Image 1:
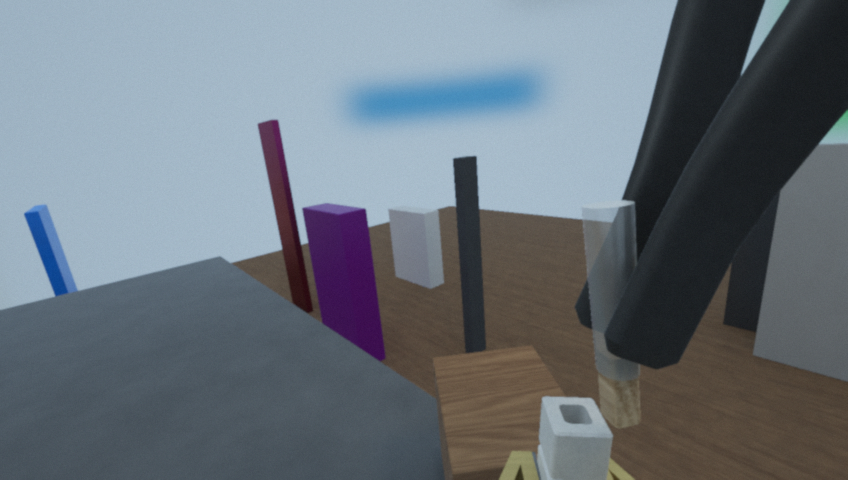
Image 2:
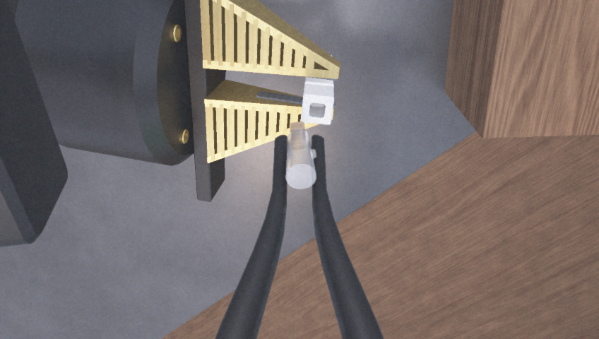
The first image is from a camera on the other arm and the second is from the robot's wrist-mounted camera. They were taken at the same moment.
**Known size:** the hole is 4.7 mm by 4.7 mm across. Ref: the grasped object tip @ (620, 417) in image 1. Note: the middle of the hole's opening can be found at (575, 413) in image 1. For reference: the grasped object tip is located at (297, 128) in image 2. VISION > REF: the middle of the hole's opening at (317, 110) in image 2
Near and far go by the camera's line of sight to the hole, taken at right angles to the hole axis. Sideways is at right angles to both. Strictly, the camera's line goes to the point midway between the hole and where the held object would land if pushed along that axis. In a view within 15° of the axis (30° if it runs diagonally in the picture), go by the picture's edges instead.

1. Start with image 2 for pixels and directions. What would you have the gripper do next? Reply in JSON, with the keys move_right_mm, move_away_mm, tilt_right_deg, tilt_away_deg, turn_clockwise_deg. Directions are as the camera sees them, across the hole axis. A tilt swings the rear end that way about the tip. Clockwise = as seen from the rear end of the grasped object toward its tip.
{"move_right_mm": 5.3, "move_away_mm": -4.7, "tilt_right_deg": -4, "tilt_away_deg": 8, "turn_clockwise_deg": 11}
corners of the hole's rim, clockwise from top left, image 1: (557, 403), (584, 404), (594, 424), (565, 423)
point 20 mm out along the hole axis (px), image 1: (586, 305)
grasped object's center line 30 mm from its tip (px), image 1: (608, 224)
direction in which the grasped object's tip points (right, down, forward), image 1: [0.15, 0.97, 0.17]
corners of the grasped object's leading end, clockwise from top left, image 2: (289, 122), (304, 120), (305, 134), (291, 136)
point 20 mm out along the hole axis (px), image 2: (315, 142)
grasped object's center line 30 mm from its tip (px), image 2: (300, 171)
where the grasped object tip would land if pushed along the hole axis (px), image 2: (298, 122)
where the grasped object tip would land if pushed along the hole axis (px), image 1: (617, 439)
